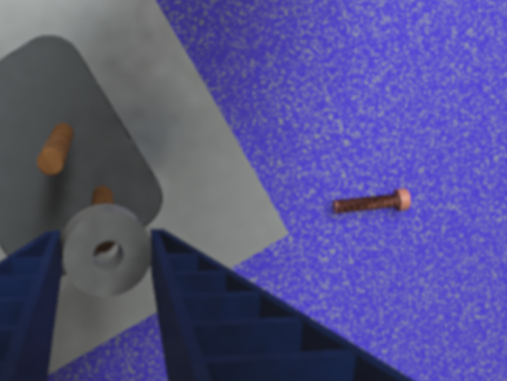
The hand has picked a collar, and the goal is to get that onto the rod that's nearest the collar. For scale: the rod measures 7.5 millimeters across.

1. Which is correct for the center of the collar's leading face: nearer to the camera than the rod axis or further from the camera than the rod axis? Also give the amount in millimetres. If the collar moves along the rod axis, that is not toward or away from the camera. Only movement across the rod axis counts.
0 mm
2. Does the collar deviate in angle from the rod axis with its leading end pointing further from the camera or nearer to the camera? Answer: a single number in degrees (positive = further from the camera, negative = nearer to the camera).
-3
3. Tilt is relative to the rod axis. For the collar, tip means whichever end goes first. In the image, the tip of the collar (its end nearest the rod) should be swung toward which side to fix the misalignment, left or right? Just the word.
right
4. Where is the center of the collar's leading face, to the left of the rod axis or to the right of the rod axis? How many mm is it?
Right, 1 mm
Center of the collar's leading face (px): [103, 245]
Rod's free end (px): [101, 241]
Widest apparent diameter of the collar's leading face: 87 px
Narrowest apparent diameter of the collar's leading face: 80 px
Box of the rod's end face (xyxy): [90, 230, 113, 251]
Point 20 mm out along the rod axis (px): [101, 264]
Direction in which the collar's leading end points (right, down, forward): [-0.27, -0.36, 0.89]
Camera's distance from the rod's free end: 19.3 cm
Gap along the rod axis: 6 mm
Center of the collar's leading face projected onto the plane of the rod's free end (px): [103, 239]
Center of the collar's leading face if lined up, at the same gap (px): [101, 247]
